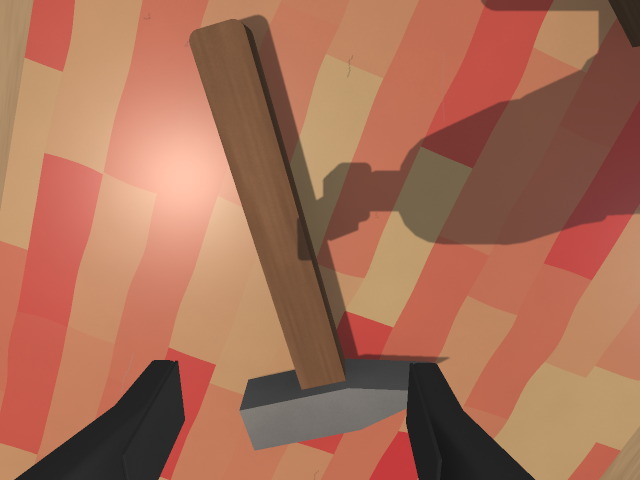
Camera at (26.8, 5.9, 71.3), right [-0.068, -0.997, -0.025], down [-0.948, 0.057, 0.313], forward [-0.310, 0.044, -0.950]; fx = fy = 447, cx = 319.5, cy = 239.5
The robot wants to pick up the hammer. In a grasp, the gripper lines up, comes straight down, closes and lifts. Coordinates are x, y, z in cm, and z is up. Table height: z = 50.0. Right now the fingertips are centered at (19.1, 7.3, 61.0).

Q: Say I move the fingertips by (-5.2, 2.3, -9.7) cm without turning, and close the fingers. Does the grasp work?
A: No
